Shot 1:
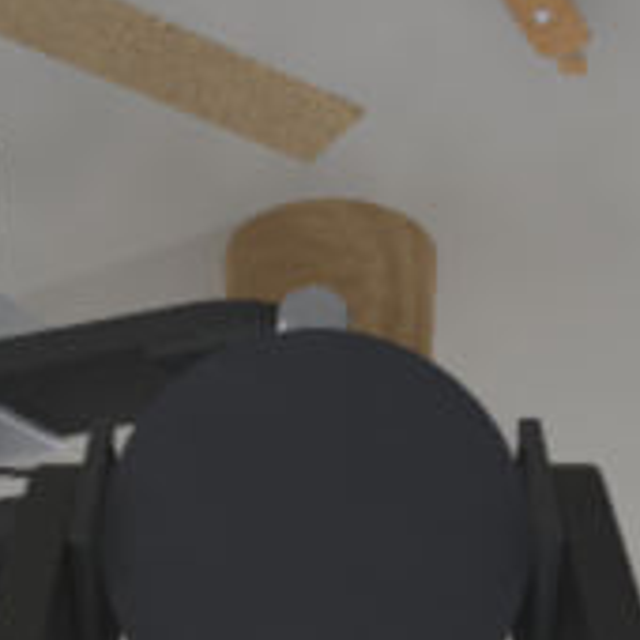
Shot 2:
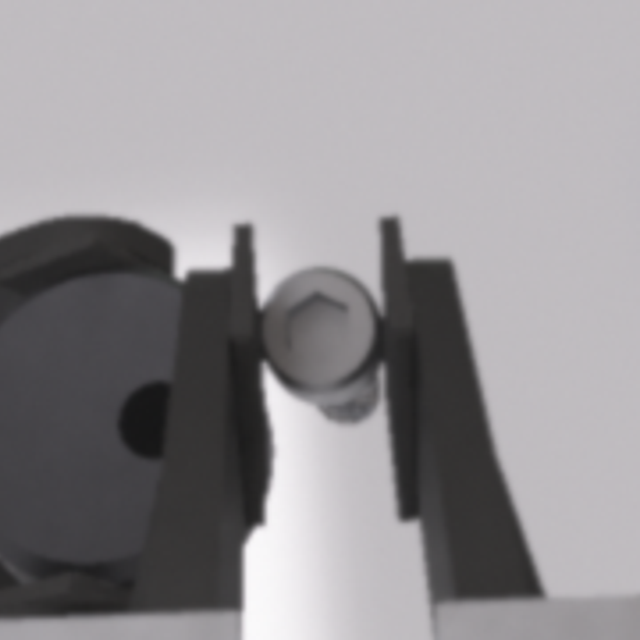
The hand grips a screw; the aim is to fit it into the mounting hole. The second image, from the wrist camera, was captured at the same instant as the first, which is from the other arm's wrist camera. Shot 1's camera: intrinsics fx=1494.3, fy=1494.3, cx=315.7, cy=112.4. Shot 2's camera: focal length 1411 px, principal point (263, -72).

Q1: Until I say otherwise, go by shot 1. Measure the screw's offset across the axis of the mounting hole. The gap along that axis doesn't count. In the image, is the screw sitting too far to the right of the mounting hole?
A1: Yes
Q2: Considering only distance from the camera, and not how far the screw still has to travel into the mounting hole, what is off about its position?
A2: It is too far from the camera
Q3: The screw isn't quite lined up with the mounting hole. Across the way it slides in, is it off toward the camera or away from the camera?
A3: away
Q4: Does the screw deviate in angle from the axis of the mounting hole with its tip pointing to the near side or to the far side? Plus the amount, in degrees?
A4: Unclear from this view: somewhere between 5.0 deg to the near side and 26.0 deg to the far side. A closer look or another angle would help.
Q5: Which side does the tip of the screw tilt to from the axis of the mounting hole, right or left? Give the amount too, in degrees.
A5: Hard to tell from this view: somewhere between 1.0 deg right and 32.0 deg right. I'd look again from closer, or from another side.
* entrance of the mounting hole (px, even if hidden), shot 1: (299, 514)
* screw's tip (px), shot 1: (315, 316)
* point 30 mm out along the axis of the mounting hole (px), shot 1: (301, 603)
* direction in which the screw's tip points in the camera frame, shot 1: [0.13, -0.61, -0.78]
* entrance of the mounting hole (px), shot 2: (156, 419)
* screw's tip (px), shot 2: (347, 390)
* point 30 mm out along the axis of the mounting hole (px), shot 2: (106, 313)
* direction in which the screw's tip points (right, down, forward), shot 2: [0.16, 0.50, 0.85]
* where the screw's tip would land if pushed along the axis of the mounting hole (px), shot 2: (348, 392)
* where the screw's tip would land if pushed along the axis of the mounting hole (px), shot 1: (315, 313)
